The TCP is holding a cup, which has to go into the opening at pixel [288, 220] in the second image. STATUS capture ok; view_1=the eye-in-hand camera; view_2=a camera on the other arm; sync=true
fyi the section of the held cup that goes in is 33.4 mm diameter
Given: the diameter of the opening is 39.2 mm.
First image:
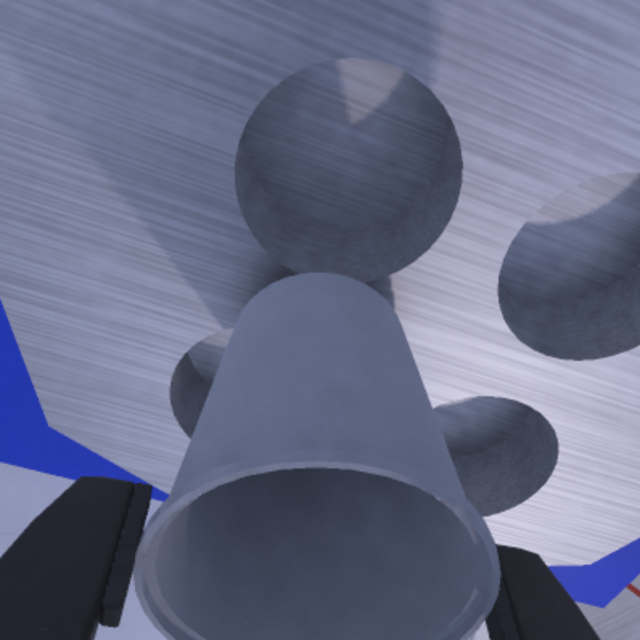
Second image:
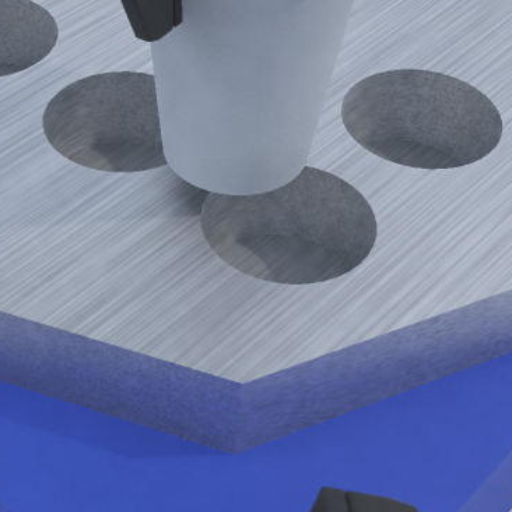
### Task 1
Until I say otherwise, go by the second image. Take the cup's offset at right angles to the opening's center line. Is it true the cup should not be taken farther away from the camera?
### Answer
Yes
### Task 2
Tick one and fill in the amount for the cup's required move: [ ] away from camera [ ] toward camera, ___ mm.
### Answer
Toward camera, 17 mm
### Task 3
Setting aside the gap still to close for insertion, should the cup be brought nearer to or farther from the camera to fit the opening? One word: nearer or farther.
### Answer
nearer
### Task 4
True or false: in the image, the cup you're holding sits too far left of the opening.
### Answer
True
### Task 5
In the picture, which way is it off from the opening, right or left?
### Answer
left
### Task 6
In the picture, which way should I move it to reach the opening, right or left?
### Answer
right
